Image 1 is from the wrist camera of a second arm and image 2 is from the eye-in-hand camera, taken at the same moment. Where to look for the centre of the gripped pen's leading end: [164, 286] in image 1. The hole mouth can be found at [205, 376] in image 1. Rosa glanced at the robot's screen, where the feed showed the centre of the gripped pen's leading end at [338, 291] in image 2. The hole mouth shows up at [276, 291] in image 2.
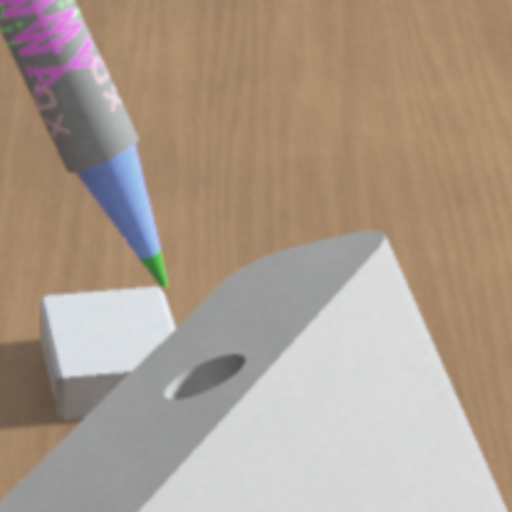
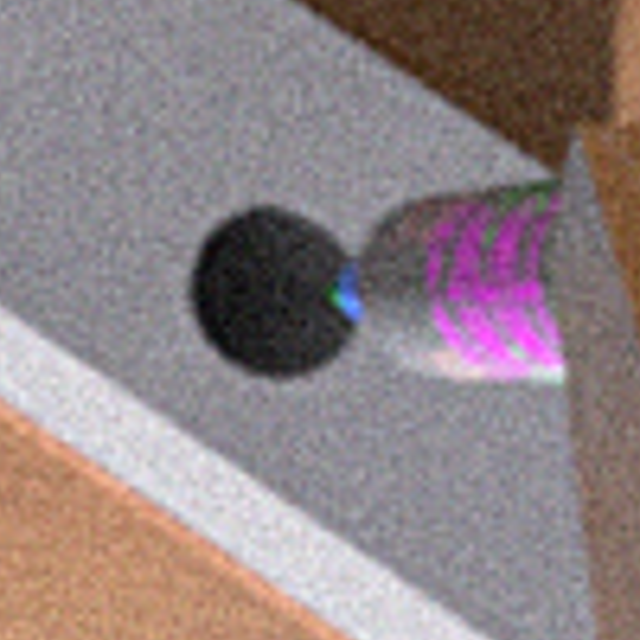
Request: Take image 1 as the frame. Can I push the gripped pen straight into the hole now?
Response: Yes. It's lined up and straight, so slide it straight in.
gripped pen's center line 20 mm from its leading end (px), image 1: [102, 153]
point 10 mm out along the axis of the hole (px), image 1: [174, 312]
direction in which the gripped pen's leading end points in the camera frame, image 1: [0.41, 0.89, 0.22]
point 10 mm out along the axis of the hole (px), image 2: [319, 288]
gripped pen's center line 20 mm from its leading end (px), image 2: [445, 285]
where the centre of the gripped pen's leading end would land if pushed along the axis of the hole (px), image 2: [277, 294]
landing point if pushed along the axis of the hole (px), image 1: [206, 375]

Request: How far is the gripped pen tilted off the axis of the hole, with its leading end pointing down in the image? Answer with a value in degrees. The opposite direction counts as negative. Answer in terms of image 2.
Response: 0
